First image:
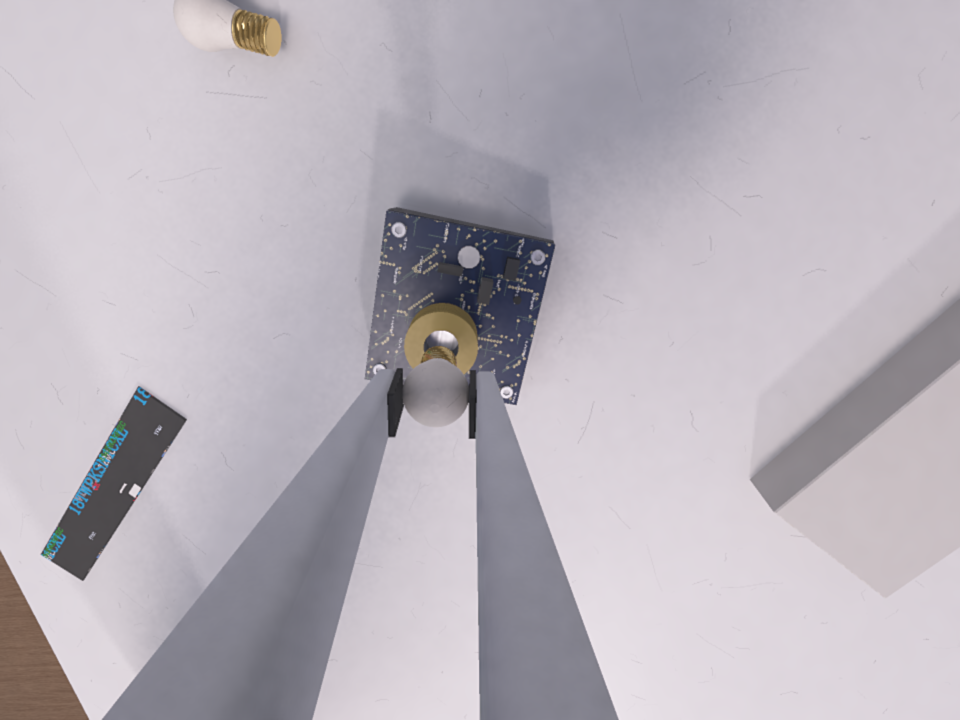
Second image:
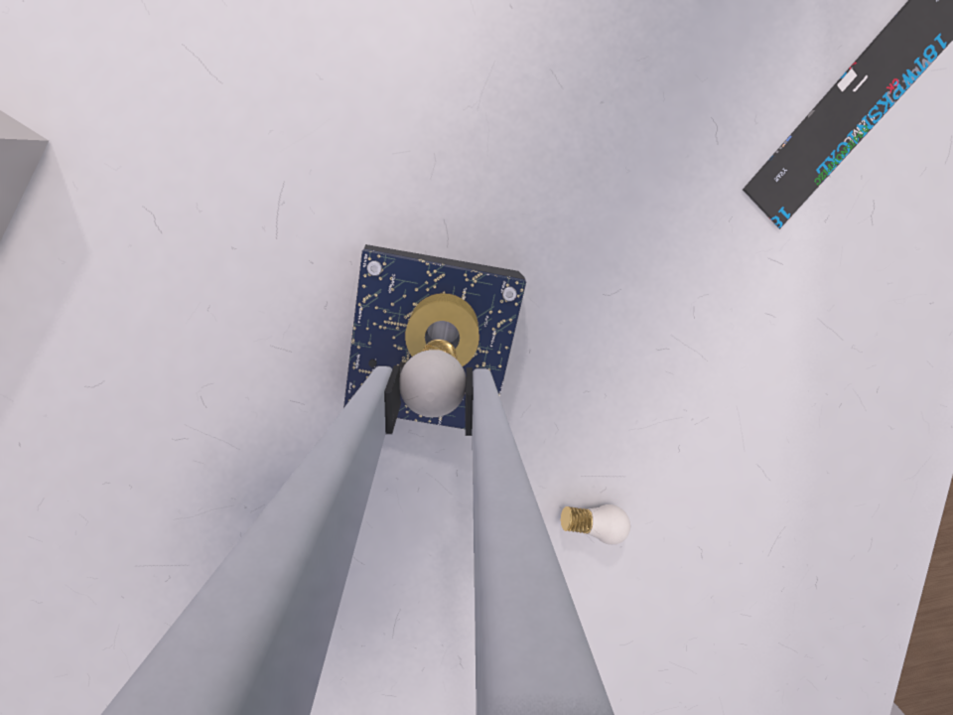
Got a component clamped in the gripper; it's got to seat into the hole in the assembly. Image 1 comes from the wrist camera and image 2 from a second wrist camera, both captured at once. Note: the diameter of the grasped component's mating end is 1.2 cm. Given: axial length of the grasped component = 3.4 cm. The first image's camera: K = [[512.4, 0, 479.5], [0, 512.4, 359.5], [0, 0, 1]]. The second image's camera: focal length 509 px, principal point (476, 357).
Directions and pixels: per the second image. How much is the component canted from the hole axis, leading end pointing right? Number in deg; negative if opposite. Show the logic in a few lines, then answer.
Leading end at (439, 355)
30 mm back along its center line: (431, 391)
If it were straight, that would be at (434, 392)
The difference has a component of 3.0 px left
At about 3.63 px/mm, that's 3.0 / 3.63 = 0.8 mm
Its rear end leans asin(0.8 / 30) = 2° that way, so its leading end points right
So: +2
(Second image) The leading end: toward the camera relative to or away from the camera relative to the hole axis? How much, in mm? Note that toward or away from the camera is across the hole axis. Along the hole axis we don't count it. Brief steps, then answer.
The second image: leading end at (439, 355), hole at (442, 337)
The first image: leading end at (438, 362), hole at (441, 347)
Let g be the gap along the axis, d the offset away from the second image's camera, and s the offset to the right in the second image
s ≈ -0.1 mm
In the second image it looks 6.0 mm out along the axis: 0.31 g + 0.95 d = 6.0
In the first image it looks 4.8 mm out along the axis: 0.33 g - 0.94 d + 0.02 s = 4.8
Solving: g = 16.9 mm, d = 0.8 mm
So: 0.8 mm away
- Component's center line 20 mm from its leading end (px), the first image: (436, 387)
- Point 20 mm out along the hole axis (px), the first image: (437, 367)
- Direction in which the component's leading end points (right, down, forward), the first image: [-0.04, -0.36, 0.93]
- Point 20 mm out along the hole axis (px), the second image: (439, 356)
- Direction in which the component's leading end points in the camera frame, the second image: [0.01, -0.33, 0.94]
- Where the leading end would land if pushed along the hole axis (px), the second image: (441, 339)
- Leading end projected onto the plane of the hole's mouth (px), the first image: (441, 345)
